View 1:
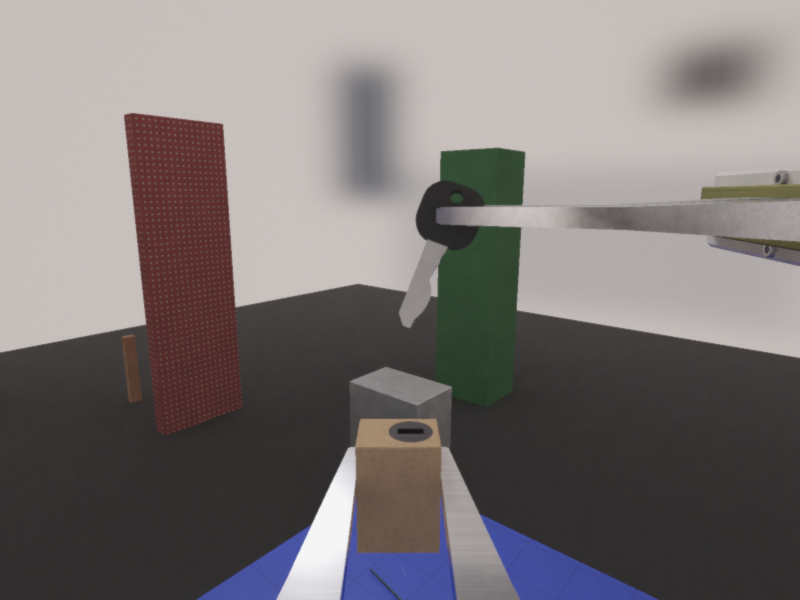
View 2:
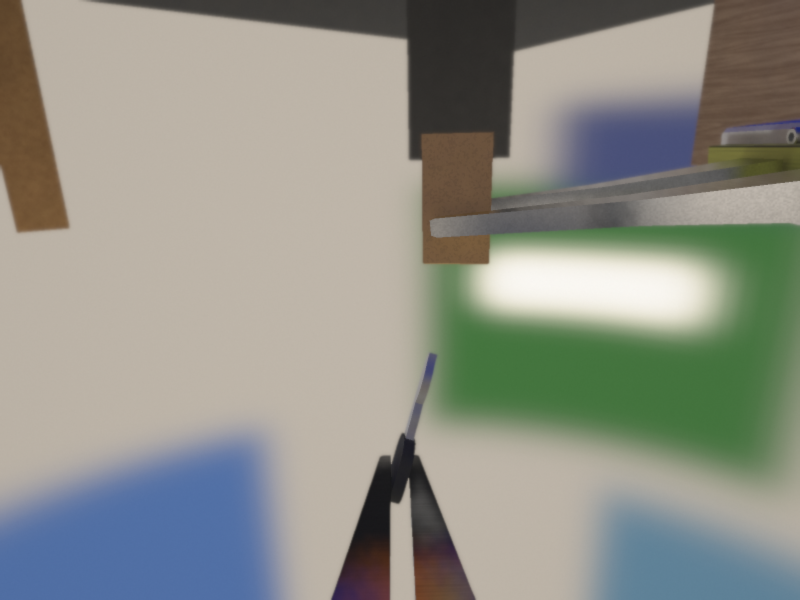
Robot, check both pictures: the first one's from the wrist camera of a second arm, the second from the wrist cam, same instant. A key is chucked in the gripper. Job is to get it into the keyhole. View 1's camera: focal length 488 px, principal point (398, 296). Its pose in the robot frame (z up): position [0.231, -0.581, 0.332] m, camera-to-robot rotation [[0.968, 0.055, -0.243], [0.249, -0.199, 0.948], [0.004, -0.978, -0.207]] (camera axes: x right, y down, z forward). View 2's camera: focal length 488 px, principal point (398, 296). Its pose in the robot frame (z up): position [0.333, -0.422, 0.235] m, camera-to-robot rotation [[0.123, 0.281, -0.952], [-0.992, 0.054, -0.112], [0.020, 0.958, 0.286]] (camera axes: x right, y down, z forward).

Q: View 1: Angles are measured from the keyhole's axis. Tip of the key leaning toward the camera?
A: Yes

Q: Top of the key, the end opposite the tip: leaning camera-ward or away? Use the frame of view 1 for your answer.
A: Away

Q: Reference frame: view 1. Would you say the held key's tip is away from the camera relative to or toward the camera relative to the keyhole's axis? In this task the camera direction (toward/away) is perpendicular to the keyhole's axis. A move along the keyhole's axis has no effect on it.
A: away

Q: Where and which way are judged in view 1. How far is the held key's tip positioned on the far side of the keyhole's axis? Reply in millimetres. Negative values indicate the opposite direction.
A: +6

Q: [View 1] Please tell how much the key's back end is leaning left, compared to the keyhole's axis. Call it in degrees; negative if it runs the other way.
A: -21

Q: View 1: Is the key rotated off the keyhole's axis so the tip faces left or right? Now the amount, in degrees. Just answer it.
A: left, 21°

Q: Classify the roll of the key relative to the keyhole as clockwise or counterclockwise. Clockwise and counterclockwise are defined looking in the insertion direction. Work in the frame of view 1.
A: clockwise

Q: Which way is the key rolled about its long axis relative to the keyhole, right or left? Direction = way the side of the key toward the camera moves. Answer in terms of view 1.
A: left
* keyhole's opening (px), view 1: (410, 431)
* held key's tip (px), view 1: (406, 326)
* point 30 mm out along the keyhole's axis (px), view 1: (411, 331)
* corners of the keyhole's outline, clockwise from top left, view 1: (397, 428), (423, 428), (424, 434), (397, 434)
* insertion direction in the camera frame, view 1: [0.00, 0.98, 0.21]
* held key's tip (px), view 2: (433, 353)
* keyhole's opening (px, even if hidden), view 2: (454, 257)
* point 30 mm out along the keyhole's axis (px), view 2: (453, 356)
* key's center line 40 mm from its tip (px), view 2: (395, 483)
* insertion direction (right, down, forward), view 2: [-0.02, -0.96, -0.29]
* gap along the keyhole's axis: 30 mm
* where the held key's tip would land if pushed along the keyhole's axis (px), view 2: (433, 256)
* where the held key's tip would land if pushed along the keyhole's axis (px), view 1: (406, 421)

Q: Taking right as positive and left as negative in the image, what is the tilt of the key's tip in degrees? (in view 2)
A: 16°

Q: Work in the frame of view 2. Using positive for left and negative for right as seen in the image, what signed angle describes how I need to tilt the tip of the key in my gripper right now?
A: 16°

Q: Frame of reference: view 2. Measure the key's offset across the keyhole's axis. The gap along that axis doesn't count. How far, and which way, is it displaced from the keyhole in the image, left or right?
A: 6 mm left
